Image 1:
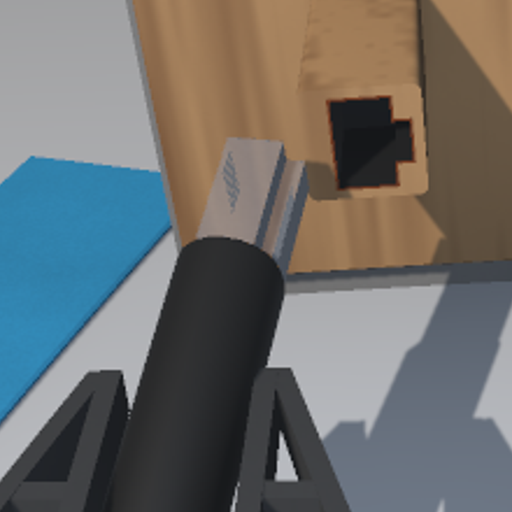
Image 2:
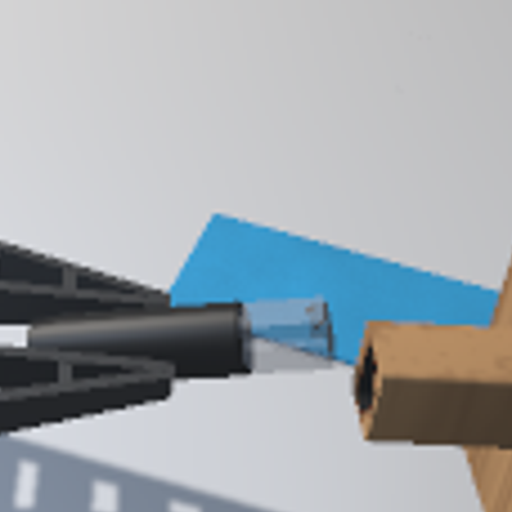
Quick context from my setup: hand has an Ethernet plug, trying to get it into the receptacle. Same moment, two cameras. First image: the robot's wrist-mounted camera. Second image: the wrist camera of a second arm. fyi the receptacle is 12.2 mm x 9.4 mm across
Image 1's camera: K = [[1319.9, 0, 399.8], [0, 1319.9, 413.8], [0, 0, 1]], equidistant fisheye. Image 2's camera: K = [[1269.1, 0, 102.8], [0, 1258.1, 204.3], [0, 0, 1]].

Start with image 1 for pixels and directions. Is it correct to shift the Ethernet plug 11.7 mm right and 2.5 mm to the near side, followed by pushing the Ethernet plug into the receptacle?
Not yet. Swing the Ethernet plug's back end 7° right and 21° to the near side, pivoting on its leading end. Turn it 3° counterclockwise, as seen from its back end. Then make that move, and push it straight in.
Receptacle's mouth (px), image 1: (363, 143)
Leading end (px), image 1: (262, 169)
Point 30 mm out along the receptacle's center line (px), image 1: (356, 290)
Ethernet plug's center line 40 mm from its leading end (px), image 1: (178, 468)
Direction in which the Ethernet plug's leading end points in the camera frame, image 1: [0.16, -0.86, 0.47]
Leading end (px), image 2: (330, 333)
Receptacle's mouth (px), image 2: (366, 380)
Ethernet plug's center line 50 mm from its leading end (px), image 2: (63, 350)
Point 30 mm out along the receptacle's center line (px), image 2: (189, 371)
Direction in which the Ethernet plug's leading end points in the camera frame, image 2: [0.95, -0.10, -0.30]
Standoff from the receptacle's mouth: 4.4 mm
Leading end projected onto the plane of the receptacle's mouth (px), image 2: (354, 334)
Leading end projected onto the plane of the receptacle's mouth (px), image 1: (265, 151)
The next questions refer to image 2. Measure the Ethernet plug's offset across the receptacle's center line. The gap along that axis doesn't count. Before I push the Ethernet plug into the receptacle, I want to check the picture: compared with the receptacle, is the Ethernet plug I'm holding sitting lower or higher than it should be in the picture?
higher
